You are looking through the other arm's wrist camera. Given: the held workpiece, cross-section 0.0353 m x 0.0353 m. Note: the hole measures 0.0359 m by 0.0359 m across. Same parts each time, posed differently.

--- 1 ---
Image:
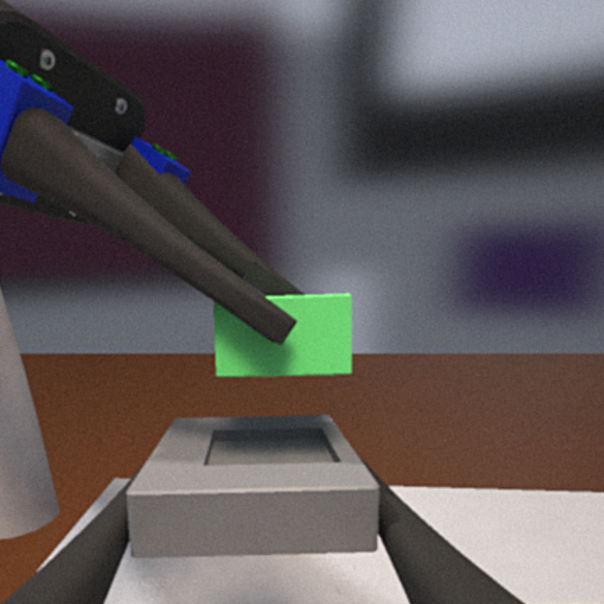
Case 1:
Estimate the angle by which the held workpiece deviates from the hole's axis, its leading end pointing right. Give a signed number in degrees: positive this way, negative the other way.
0

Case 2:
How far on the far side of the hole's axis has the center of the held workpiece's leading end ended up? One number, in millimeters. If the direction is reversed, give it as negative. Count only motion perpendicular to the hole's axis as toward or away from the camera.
6.0

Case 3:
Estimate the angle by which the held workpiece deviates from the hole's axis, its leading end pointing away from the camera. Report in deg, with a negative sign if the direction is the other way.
-2
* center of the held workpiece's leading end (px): [283, 369]
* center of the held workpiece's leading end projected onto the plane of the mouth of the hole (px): [284, 438]
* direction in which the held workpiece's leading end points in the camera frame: [0.03, 0.99, 0.15]

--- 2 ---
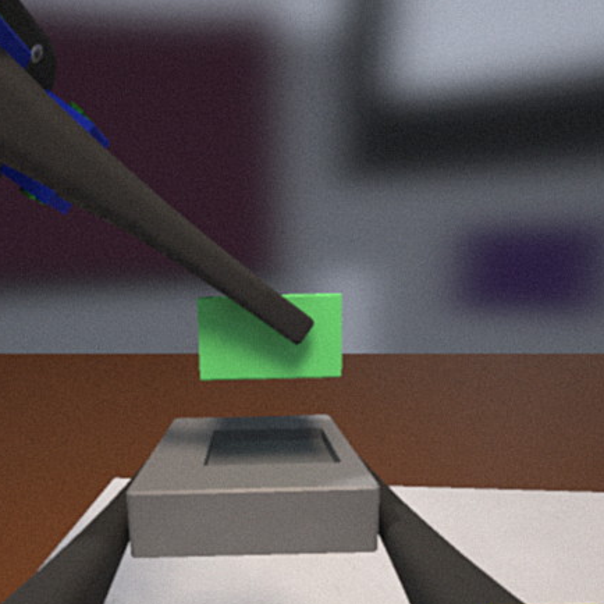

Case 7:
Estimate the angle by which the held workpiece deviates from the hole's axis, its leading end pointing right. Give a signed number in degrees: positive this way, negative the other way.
0

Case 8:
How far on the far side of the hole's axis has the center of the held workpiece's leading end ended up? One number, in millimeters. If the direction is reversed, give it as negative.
0.0

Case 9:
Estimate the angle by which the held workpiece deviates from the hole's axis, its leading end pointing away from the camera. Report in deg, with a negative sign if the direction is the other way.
0
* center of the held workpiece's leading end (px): [268, 369]
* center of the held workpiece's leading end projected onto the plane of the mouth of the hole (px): [269, 444]
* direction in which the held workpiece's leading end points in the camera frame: [0.02, 0.98, 0.18]

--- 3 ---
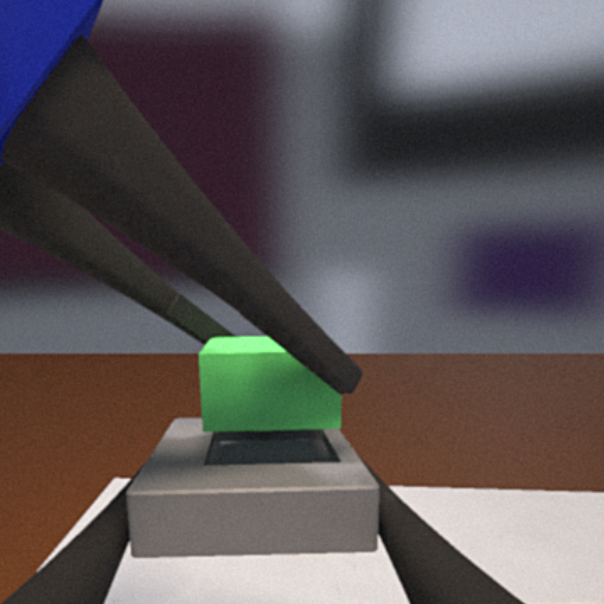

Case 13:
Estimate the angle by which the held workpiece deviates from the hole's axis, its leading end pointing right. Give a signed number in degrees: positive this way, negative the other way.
0

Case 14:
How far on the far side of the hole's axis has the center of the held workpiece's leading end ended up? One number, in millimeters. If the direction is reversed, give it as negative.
-0.3

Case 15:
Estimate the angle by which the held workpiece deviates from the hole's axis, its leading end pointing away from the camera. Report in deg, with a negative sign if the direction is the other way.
2
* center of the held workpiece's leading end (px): [269, 413]
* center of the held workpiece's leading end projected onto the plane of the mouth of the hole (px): [269, 444]
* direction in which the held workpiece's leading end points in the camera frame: [0.03, 0.98, 0.22]

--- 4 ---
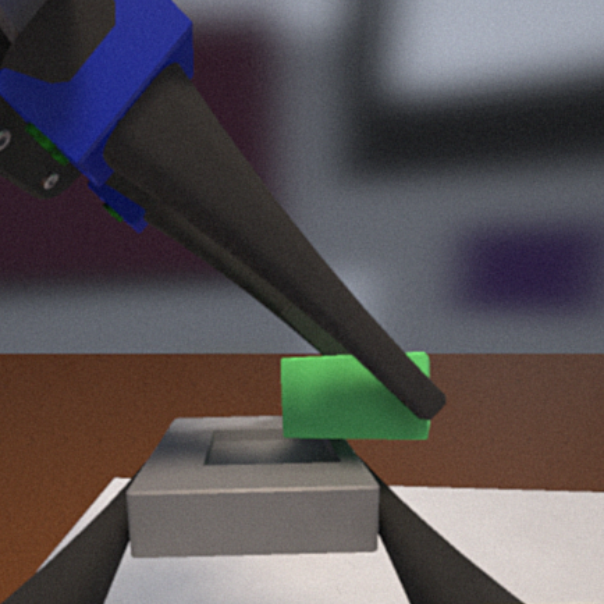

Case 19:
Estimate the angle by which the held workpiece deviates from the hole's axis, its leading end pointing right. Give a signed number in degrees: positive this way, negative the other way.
2

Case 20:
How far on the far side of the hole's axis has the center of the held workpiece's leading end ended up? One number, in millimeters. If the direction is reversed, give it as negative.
-2.8

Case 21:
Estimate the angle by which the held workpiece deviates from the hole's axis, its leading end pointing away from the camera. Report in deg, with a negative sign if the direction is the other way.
-8
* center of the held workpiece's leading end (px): [362, 430]
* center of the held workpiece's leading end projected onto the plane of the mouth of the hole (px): [361, 448]
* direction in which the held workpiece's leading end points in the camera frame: [0.03, 1.00, 0.04]

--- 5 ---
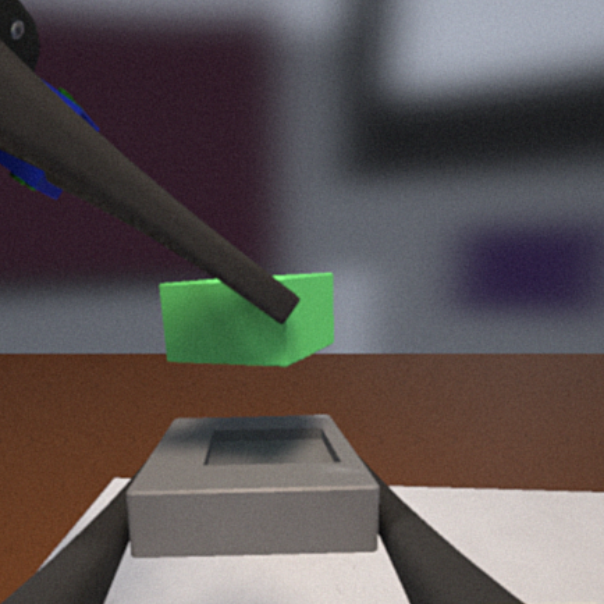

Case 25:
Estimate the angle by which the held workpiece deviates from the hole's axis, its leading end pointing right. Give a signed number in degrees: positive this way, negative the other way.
2

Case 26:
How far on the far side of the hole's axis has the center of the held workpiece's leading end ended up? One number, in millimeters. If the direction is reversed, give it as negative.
-0.1

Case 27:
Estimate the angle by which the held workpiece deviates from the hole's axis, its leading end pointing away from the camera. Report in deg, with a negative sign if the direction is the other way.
4
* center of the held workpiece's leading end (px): [254, 352]
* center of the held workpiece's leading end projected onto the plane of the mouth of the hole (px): [257, 444]
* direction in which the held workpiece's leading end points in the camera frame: [0.06, 0.97, 0.25]
